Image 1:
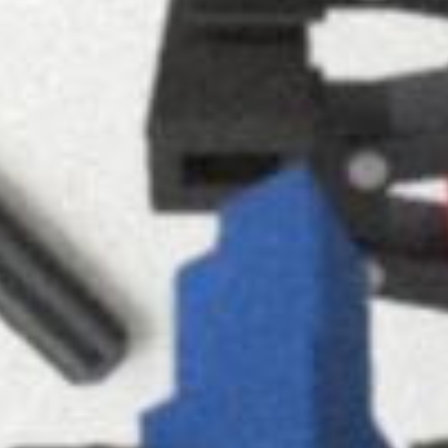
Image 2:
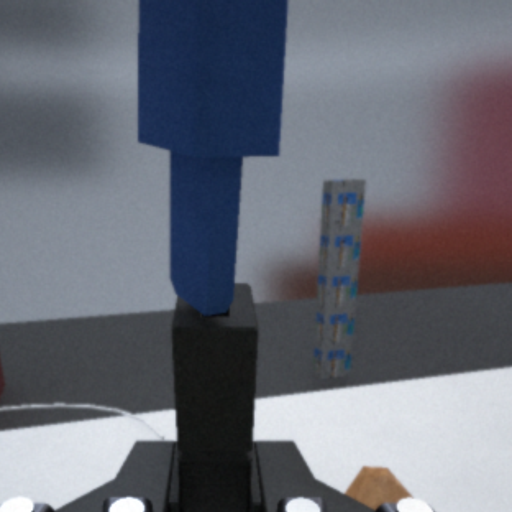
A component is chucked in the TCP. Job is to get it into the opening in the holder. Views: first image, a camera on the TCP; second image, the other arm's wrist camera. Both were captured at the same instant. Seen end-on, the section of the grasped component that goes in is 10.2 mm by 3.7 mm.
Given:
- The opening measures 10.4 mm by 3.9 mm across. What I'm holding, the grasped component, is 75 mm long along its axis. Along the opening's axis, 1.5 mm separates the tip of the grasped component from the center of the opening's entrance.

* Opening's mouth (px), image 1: [231, 169]
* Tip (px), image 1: [270, 192]
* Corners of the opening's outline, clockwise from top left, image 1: [179, 152], [282, 151], [282, 185], [181, 187]
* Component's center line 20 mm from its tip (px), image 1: [271, 286]
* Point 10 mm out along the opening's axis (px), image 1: [229, 215]
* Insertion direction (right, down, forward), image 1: [-0.03, -0.53, 0.84]
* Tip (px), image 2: [199, 302]
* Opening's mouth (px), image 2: [214, 302]
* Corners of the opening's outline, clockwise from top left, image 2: [201, 290], [228, 290], [230, 317], [199, 317]
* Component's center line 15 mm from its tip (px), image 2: [203, 176]
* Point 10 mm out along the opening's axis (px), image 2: [214, 227]
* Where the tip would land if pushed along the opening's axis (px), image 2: [200, 313]
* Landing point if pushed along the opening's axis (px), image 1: [270, 186]
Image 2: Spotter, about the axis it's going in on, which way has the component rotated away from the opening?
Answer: Counterclockwise
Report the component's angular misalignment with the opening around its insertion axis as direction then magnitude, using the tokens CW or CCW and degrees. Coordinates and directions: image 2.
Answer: CCW 30
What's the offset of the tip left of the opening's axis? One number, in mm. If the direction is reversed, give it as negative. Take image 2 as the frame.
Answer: 2.0
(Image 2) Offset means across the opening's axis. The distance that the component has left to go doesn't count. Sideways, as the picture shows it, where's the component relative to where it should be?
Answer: Too far left
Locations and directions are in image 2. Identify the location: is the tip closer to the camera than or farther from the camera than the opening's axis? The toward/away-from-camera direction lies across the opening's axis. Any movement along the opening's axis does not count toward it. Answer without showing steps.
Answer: Closer
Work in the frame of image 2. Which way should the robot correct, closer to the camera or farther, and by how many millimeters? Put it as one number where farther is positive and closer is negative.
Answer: +3.9 mm
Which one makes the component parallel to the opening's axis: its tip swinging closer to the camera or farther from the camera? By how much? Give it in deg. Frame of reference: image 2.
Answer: 0°
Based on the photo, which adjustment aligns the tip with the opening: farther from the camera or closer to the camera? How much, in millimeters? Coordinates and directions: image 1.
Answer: 1.8 mm closer
